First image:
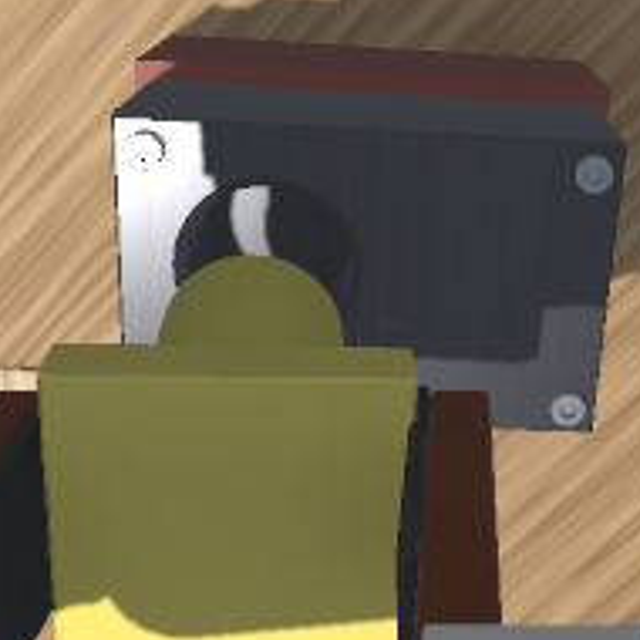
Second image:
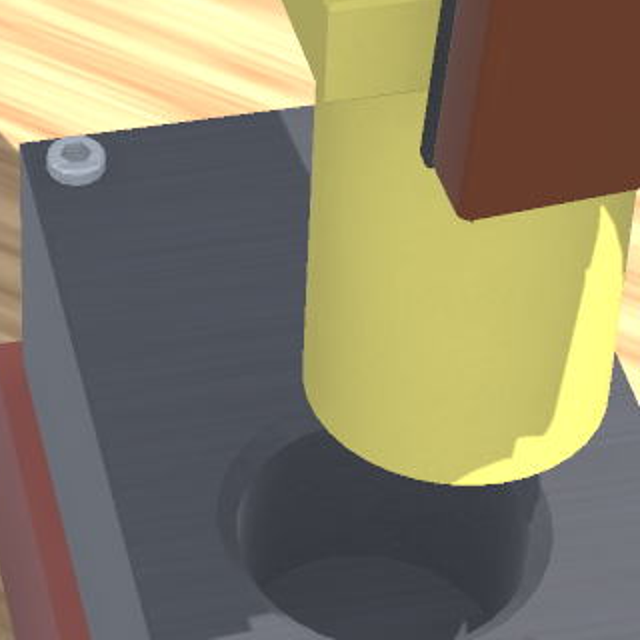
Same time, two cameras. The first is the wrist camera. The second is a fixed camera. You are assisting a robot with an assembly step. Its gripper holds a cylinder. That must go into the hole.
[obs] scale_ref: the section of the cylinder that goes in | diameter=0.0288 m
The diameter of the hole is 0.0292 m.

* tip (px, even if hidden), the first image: [253, 335]
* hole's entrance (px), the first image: [268, 269]
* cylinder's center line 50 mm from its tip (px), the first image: [238, 484]
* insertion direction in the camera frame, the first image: [-0.07, -0.37, 0.93]
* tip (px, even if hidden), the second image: [453, 391]
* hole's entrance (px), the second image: [384, 519]
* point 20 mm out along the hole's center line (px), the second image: [399, 383]
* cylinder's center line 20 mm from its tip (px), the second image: [467, 232]
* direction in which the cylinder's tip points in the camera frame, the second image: [0.03, 0.77, 0.63]
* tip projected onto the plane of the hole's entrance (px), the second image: [437, 515]
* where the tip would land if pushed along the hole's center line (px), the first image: [265, 297]
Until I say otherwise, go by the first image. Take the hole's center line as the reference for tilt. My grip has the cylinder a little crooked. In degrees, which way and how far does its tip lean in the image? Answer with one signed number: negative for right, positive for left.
4°
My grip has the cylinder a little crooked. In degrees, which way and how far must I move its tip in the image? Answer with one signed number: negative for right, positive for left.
-4°
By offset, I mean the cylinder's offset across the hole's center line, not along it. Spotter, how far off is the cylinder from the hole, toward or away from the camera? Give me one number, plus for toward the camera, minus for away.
-5.2 mm
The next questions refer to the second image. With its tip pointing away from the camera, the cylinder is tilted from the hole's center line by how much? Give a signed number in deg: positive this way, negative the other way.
-4
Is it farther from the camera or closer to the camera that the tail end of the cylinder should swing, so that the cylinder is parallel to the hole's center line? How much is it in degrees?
closer, 4 degrees
